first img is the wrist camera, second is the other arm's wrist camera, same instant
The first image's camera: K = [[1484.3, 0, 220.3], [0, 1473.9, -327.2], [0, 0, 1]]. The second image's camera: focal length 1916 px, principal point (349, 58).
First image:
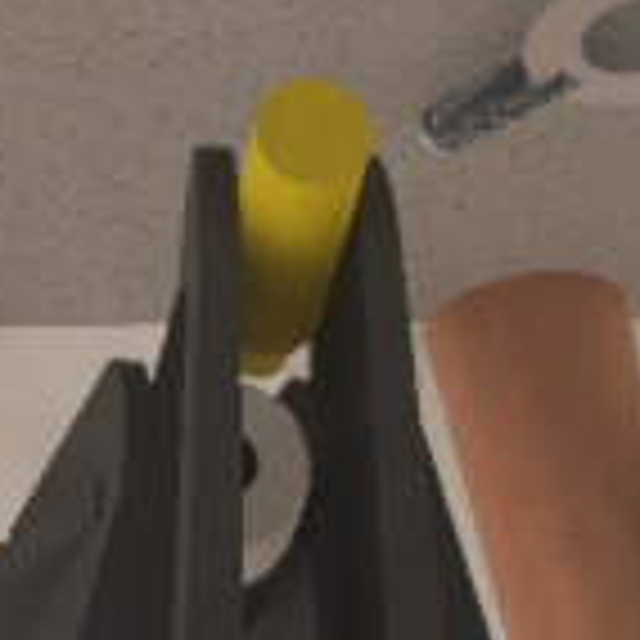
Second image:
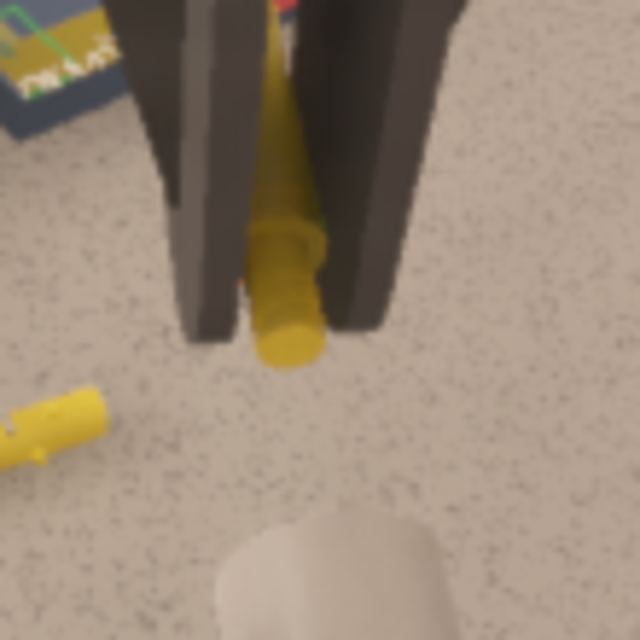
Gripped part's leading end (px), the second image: (291, 348)
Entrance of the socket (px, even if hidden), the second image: (328, 567)
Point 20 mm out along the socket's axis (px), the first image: (256, 354)
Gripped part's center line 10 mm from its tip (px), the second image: (267, 219)
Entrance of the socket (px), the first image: (228, 463)
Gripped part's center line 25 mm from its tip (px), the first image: (304, 166)
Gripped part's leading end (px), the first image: (257, 347)
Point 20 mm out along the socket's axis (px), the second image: (274, 269)
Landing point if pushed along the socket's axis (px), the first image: (236, 432)
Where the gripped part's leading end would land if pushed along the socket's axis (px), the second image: (335, 587)

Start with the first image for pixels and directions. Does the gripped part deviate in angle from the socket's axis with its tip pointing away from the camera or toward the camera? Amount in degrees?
0 deg

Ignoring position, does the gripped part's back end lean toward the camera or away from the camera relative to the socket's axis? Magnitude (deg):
0 deg

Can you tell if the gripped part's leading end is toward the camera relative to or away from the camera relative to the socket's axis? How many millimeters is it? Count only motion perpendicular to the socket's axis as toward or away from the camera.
Away, 2.2 mm

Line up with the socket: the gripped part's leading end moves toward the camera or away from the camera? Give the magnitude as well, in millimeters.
Toward, 2.2 mm
